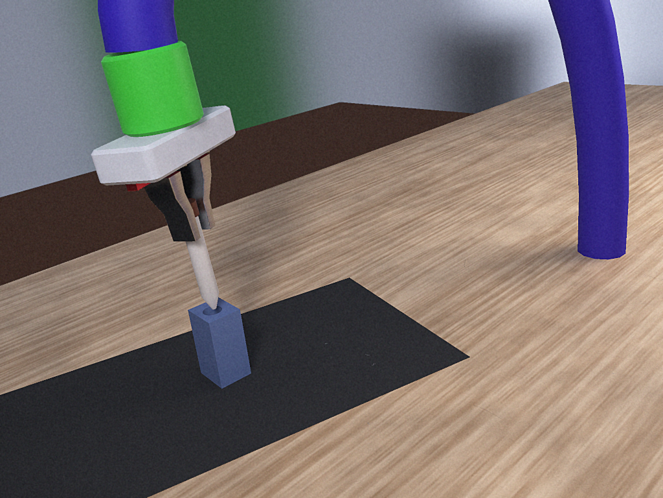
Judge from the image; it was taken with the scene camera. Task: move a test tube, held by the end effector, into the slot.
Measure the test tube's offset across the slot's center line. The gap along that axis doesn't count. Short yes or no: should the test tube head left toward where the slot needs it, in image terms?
Yes

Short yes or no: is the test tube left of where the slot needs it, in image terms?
No

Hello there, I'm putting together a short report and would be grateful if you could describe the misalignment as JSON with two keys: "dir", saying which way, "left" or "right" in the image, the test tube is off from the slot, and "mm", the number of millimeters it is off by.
{"dir": "right", "mm": 2}

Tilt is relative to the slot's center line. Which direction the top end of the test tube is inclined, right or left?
It is inclined to the left.

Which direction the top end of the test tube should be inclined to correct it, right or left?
It should be inclined to the right.
